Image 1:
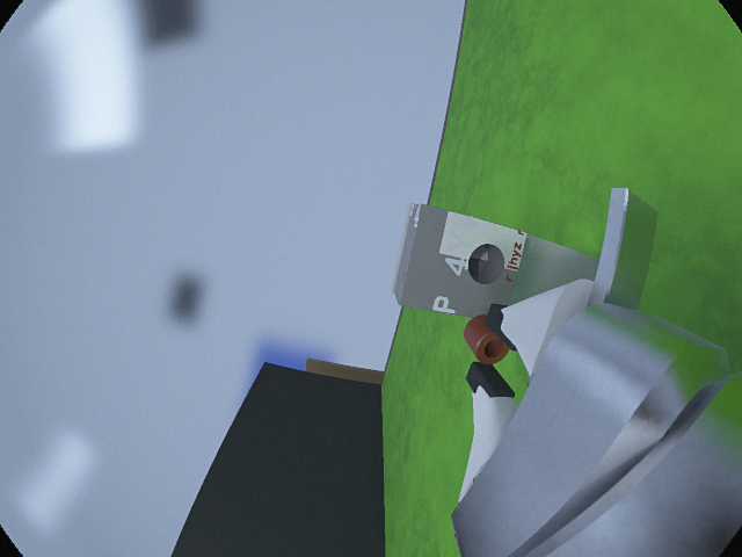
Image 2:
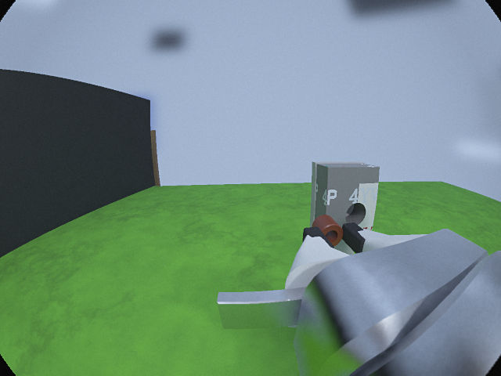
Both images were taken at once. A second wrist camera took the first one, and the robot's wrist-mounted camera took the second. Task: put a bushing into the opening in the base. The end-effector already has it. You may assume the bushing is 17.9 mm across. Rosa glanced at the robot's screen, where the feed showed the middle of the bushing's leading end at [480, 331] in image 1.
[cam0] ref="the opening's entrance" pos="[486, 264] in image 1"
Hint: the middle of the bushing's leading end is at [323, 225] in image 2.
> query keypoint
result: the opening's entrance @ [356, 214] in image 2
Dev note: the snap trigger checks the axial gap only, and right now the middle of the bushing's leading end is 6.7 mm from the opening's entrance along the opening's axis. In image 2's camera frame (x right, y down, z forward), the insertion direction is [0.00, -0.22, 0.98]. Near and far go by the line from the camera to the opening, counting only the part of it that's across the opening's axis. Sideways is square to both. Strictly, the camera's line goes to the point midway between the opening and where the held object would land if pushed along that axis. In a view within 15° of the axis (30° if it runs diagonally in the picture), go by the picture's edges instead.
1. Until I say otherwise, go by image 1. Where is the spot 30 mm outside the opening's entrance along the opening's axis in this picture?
[516, 278]
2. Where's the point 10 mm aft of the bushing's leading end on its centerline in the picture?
[487, 340]
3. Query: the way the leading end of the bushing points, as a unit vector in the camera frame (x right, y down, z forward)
[0.00, -0.27, 0.96]
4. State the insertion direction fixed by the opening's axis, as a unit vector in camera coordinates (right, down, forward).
[-0.01, -0.23, 0.97]
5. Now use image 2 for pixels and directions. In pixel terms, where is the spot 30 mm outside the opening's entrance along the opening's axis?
[376, 229]
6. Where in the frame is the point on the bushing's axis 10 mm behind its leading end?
[327, 231]
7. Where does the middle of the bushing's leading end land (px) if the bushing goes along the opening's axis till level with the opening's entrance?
[320, 222]
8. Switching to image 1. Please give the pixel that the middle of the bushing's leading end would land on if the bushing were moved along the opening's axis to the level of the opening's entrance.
[475, 326]
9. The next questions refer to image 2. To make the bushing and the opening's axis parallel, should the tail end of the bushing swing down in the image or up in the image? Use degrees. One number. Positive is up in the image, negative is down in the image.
1
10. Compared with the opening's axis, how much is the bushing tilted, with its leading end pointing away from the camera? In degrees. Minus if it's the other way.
2
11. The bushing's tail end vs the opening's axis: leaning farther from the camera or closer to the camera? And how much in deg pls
2° closer
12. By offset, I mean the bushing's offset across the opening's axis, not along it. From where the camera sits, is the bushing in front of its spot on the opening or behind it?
in front
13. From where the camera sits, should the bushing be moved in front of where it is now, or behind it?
behind
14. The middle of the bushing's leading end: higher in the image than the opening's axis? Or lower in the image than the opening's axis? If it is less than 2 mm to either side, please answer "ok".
Lower
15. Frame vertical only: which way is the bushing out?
Toward the bottom
